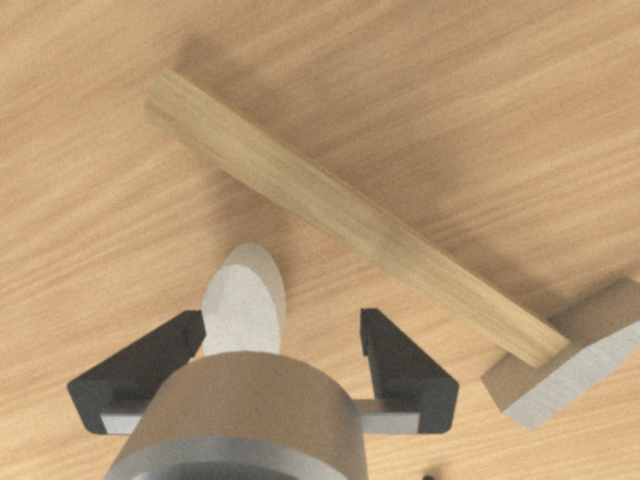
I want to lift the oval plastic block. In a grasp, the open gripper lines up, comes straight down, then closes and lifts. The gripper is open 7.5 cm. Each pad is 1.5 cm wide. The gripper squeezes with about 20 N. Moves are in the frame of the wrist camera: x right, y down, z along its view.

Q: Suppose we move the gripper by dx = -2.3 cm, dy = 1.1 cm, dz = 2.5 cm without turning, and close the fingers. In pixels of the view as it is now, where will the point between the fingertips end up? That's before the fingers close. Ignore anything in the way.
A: [247, 328]

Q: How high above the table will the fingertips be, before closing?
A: 1.6 cm

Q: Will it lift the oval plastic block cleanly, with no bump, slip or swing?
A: Yes.

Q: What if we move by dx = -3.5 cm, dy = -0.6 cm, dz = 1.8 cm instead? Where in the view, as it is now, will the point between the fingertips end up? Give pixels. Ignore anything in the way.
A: [221, 300]

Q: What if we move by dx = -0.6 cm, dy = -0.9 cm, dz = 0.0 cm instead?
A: [269, 302]
